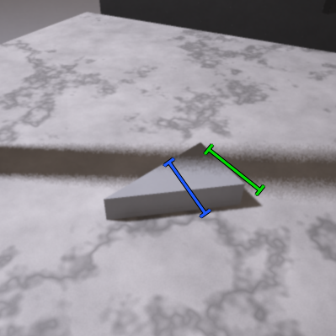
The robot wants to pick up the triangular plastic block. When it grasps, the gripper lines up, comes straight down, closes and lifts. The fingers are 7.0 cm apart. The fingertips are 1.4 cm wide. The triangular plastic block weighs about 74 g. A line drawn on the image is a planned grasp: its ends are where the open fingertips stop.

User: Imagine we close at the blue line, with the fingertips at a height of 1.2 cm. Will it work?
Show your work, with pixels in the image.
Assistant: Open fingertips: (169, 162) and (205, 213)
Way in: clear.
The fingers overlap it by 1.1 cm from their tips.
Width at the pads: 4.7 cm
Once gripped, the pads press on it about 15° from head-on.
Weight: about 74 g
Center of mass: (184, 183), 0.1 cm horizontally from the middle of where it's gripped
The pads can hold that.
Answer: Yes
